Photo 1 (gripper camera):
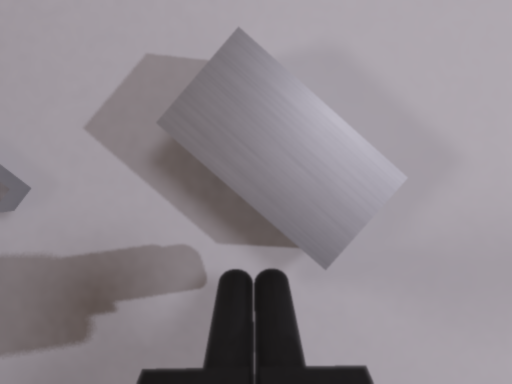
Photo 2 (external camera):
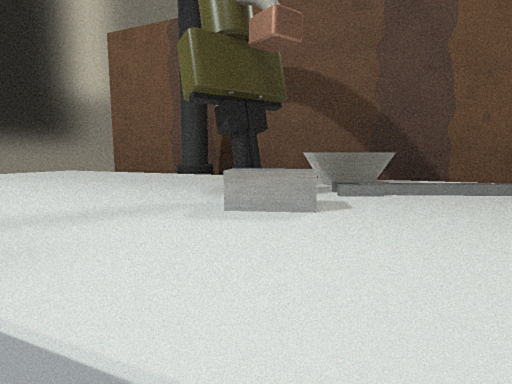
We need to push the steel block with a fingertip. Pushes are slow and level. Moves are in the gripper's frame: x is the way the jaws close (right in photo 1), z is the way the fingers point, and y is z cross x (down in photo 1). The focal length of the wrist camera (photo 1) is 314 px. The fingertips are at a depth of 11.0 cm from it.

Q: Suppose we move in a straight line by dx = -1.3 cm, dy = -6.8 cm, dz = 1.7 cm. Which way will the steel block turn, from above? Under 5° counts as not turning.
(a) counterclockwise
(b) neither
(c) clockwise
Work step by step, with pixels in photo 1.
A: The push goes from [253, 291] to [214, 89].
In photo 1, it goes mostly up.
The center of mass is at [278, 154].
The push's line passes left of the center of mass.
Pushing up, left of the center of mass, turns it clockwise.
Answer: c
